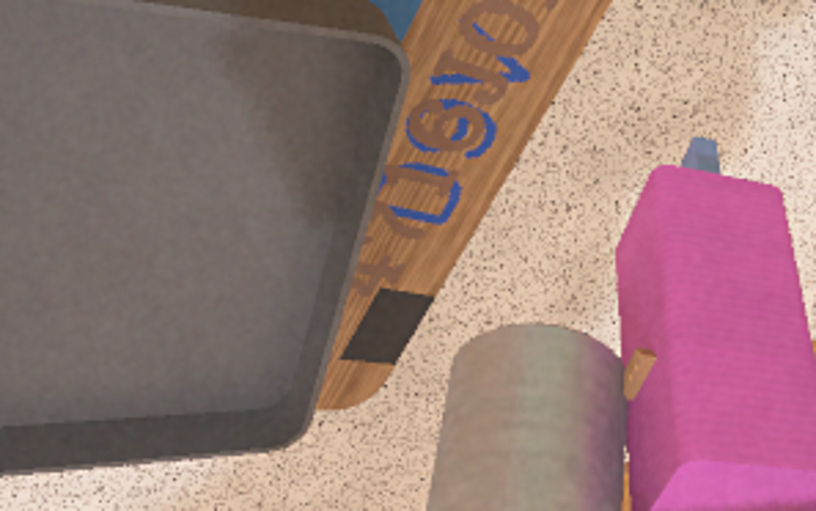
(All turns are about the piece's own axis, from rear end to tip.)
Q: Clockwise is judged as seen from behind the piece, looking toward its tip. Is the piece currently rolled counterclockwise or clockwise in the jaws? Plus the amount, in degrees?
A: clockwise, 22 degrees
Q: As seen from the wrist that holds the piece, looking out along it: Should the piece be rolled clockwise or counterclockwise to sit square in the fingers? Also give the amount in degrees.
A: counterclockwise, 22 degrees
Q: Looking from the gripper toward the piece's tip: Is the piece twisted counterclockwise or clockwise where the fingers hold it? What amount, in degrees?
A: clockwise, 22 degrees
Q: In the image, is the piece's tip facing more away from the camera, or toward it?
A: away
